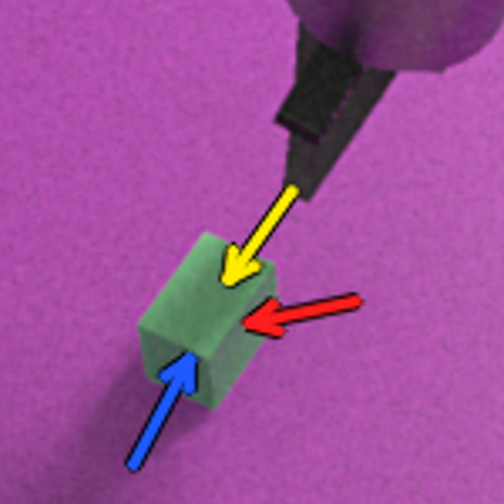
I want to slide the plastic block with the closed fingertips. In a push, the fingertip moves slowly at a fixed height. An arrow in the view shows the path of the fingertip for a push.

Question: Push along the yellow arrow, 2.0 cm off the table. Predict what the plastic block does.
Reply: It slides along with almost no turn.

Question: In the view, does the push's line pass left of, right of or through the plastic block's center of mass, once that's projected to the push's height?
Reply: Through it

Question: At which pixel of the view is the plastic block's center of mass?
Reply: (210, 321)

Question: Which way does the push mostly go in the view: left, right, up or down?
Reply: down

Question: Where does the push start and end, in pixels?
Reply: From (292, 190) to (228, 279)
